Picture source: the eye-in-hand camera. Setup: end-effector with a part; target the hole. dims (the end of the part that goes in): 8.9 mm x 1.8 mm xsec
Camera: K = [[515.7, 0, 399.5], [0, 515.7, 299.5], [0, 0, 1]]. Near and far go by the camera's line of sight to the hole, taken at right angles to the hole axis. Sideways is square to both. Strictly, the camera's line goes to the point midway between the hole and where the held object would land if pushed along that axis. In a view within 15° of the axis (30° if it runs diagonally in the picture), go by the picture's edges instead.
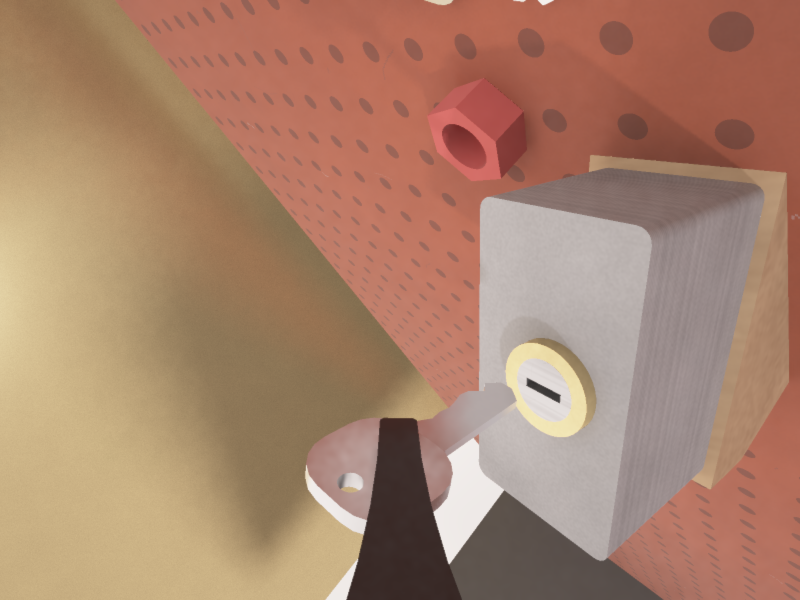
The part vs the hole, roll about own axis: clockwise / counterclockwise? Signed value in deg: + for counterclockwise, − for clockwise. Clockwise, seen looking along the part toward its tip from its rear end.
-7

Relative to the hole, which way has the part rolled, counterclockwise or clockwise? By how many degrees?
clockwise, 7 deg

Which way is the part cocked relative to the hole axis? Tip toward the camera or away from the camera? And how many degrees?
away, 11 deg

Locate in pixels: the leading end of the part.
(505, 389)

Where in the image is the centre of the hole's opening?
(543, 390)

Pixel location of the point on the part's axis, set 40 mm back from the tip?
(365, 479)

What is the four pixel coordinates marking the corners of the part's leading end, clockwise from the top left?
(501, 382), (511, 388), (510, 395), (499, 389)

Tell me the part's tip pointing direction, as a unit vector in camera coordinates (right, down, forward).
[0.68, -0.23, 0.69]

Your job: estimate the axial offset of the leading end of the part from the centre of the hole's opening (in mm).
10.6 mm

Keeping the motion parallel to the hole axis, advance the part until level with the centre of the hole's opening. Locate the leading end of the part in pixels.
(538, 371)
